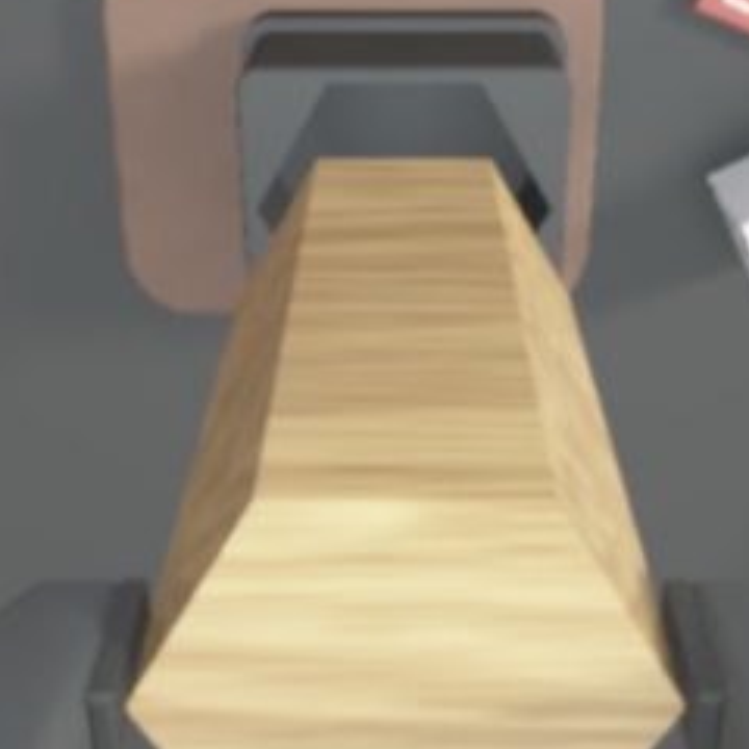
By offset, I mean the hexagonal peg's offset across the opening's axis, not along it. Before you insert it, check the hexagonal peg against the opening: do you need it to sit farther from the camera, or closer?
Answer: Farther

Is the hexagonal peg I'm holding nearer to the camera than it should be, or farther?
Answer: It's nearer than it should be.
